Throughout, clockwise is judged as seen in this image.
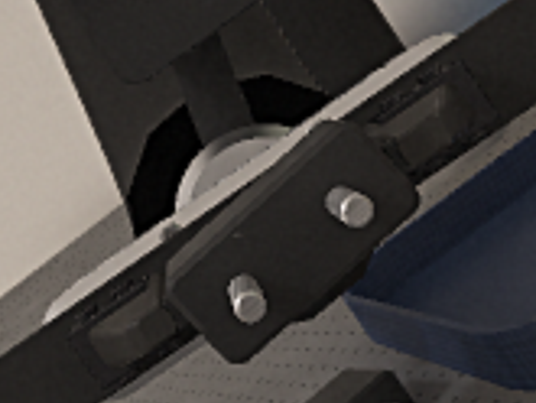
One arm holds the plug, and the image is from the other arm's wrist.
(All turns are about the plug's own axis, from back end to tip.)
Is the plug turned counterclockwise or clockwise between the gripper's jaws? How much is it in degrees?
counterclockwise, 8 deg
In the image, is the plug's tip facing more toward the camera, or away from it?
toward
